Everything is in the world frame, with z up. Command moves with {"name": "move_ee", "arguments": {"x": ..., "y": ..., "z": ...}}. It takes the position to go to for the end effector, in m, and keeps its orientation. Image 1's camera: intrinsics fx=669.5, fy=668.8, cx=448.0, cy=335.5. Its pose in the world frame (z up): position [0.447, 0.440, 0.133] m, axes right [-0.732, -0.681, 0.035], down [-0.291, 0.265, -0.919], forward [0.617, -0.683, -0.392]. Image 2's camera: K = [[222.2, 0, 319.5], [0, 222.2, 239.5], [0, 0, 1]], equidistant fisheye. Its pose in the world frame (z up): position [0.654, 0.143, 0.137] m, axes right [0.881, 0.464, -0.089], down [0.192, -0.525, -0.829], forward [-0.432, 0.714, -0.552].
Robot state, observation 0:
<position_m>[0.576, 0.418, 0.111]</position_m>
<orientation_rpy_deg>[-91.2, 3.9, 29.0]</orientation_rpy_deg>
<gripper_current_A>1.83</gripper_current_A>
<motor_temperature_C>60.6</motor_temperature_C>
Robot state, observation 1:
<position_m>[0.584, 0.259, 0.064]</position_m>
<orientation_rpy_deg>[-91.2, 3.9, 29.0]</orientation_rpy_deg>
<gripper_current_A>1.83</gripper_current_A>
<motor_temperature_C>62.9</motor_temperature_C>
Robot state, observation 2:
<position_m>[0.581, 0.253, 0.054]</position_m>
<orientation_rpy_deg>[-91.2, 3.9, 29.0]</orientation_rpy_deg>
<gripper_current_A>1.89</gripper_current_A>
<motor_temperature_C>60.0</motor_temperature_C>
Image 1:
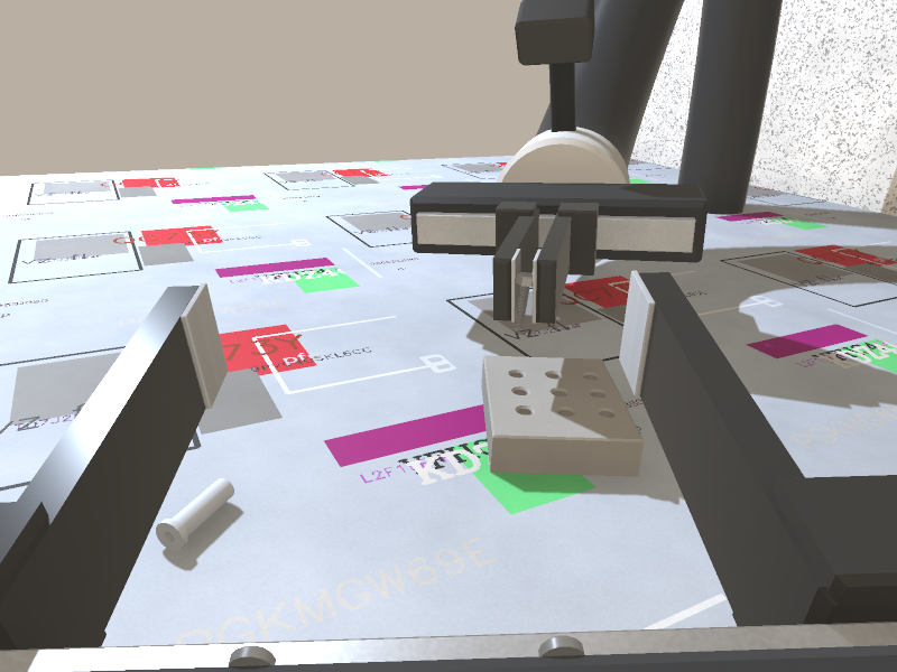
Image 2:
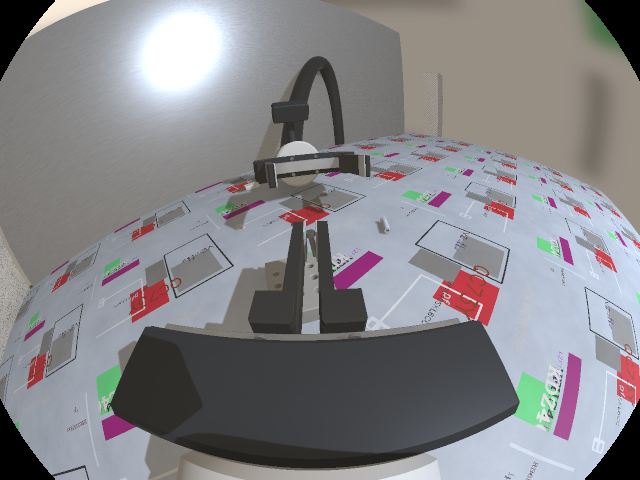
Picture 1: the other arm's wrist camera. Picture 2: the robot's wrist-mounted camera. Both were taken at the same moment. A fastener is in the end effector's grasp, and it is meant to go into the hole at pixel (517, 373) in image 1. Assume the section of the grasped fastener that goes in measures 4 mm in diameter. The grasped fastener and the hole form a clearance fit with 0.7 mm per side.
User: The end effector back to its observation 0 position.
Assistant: {"name": "move_ee", "arguments": {"x": 0.576, "y": 0.418, "z": 0.111}}
